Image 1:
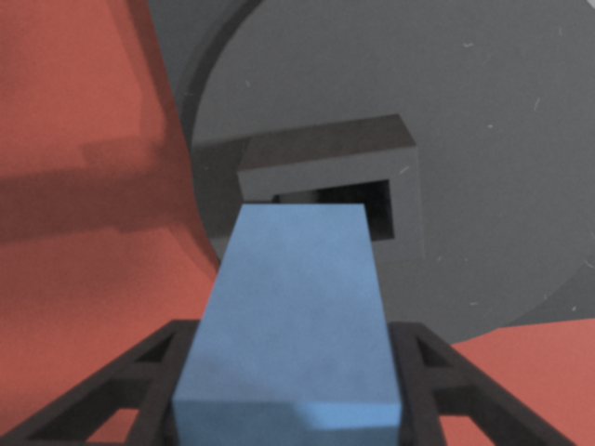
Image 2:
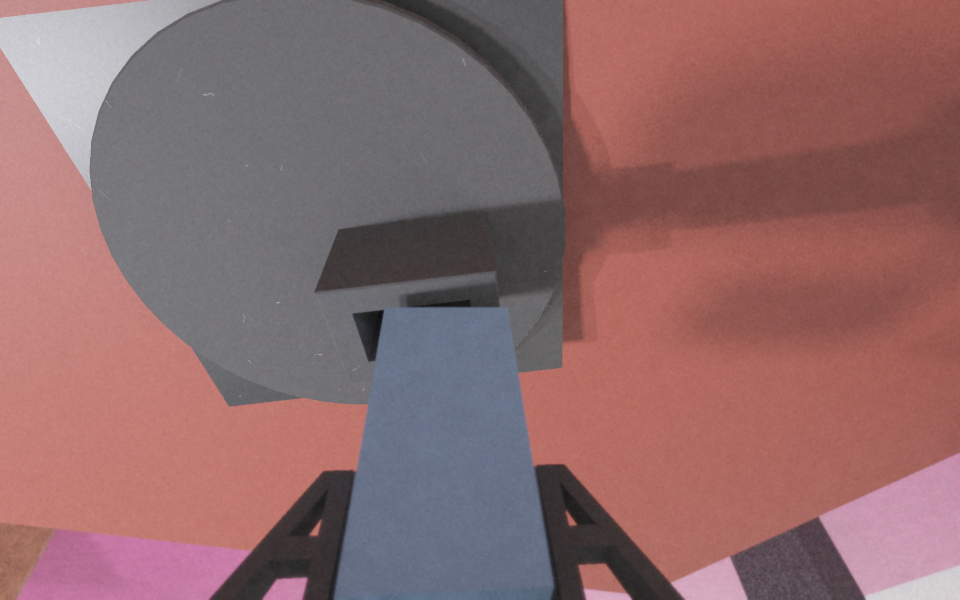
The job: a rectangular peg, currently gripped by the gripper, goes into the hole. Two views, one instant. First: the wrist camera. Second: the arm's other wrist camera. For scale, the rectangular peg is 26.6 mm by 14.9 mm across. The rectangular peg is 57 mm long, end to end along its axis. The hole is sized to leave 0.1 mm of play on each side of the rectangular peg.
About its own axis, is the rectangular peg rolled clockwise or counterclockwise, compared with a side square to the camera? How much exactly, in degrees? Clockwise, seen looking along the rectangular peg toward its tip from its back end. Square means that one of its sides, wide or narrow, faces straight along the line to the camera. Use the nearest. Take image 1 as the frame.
Counterclockwise, 5 deg

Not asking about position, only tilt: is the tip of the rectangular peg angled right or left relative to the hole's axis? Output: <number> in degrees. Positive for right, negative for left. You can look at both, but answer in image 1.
0

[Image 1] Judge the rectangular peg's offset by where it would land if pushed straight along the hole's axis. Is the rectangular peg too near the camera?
No

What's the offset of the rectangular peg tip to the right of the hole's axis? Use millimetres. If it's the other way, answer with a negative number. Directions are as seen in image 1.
-7

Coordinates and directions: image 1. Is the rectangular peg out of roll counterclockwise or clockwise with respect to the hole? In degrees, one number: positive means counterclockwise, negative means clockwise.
-8

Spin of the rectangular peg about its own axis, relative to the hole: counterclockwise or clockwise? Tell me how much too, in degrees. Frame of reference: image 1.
Clockwise, 8 deg

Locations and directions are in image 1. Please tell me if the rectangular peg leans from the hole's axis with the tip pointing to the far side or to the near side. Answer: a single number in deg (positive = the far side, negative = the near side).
0
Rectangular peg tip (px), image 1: (303, 234)
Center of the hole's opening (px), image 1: (333, 217)
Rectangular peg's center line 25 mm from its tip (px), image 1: (298, 297)
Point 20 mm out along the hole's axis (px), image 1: (335, 261)
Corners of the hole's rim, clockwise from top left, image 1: (270, 195), (389, 178), (394, 238), (282, 253)
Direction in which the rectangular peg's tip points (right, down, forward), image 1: [0.04, -0.44, 0.90]
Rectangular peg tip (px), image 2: (446, 333)
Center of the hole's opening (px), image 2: (417, 332)
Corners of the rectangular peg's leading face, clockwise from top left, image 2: (384, 307), (507, 307), (502, 357), (389, 358)
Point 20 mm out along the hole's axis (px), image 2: (412, 396)
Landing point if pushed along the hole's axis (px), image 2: (446, 323)
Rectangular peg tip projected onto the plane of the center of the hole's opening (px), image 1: (303, 227)
